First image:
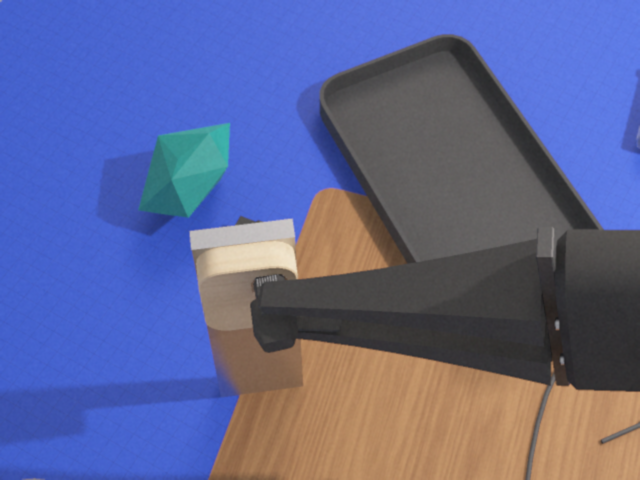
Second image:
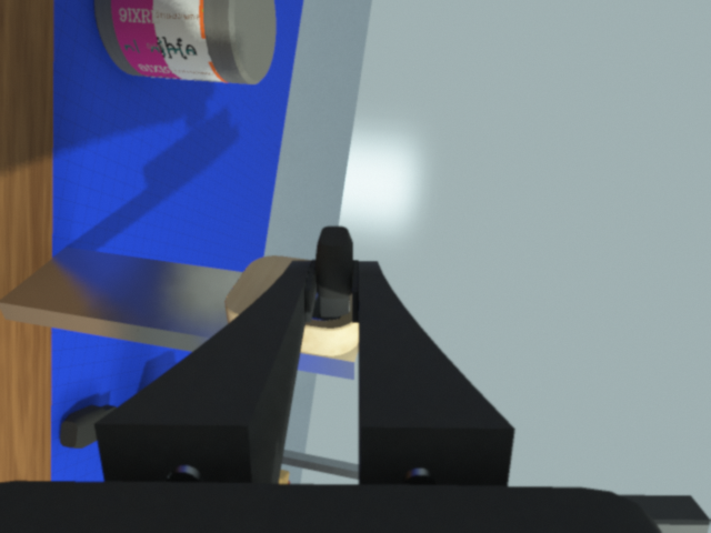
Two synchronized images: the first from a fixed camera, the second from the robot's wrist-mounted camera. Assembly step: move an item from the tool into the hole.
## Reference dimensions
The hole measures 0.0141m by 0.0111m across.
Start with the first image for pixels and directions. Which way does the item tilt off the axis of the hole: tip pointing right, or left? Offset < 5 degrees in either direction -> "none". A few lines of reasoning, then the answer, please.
Tip at [269, 281]
30 mm back along its center line: [277, 343]
If it were straight, that would be at [277, 343]
The difference has a component of 0.0 px right
At about 2.4 px/mm, that's 0.0 / 2.4 = 0.0 mm
Its back end leans asin(0.0 / 30) = 0° that way
Answer: none
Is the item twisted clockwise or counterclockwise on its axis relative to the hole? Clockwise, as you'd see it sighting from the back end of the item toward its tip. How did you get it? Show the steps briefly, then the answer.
Across its tip, its midline runs from [254, 285] to [284, 278]
Matched to the hole, that would run from [253, 283] to [284, 279]
So it's rolled about 12° counterclockwise
Answer: Counterclockwise
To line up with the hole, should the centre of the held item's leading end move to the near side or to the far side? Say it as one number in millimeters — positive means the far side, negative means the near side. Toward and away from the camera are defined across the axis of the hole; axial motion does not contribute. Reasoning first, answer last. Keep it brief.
The first image: tip at [269, 281], hole at [269, 282]
The second image: tip at [335, 306], hole at [326, 307]
Let g be the gap along the axis, d the offset away from the first image's camera, and s the offset to the right in the first image
s ≈ 0.0 mm
In the first image it looks -0.5 mm out along the axis: 0.87 g + 0.49 d = -0.5
In the second image it looks 3.3 mm across the axis (right is positive): -0.97 d - 0.26 s = 3.3
Solving: g = 1.3 mm, d = -3.4 mm
Answer: +3.4
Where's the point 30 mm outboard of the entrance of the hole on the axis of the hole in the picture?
[277, 344]
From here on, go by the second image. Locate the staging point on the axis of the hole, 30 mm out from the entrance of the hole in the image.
[325, 240]
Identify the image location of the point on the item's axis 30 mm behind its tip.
[334, 238]
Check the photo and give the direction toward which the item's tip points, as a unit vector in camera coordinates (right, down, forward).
[-0.01, 0.83, 0.57]
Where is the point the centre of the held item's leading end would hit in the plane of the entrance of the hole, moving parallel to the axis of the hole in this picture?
[335, 308]
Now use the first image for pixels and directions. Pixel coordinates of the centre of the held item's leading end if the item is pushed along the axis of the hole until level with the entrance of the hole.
[268, 278]
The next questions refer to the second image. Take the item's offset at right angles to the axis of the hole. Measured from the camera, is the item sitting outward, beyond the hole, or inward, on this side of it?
Inward
